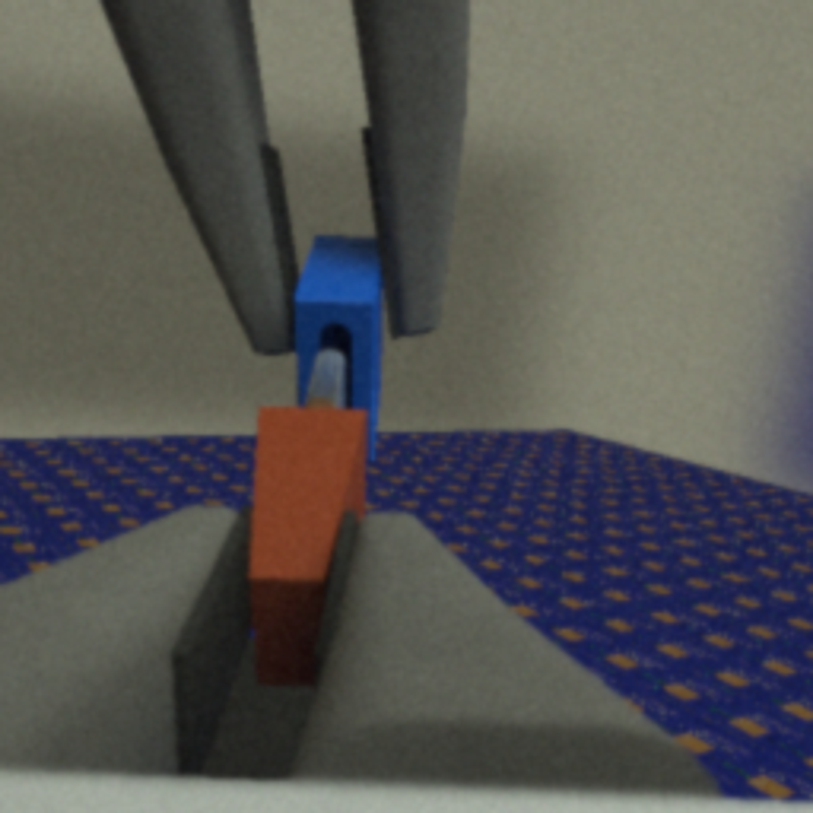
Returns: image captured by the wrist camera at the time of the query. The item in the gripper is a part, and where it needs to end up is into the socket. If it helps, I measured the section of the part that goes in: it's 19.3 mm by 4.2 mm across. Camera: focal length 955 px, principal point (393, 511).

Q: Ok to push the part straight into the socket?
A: Yes. It's lined up and straight, so push it straight in.

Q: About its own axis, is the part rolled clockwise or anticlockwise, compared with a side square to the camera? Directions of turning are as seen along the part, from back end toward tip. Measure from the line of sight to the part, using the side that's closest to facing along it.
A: Anticlockwise

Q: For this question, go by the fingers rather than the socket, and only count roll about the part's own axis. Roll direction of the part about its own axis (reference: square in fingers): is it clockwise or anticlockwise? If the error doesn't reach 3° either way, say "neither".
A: neither
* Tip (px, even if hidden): (331, 409)
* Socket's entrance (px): (335, 384)
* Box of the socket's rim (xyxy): [318, 322, 352, 441]
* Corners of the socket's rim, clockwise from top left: (318, 322), (352, 324), (351, 441), (320, 440)
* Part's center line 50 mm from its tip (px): (290, 626)
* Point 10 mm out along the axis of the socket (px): (330, 413)
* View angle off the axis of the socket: 25°
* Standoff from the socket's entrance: 9 mm
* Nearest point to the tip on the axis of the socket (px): (330, 410)
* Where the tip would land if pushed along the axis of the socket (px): (335, 383)
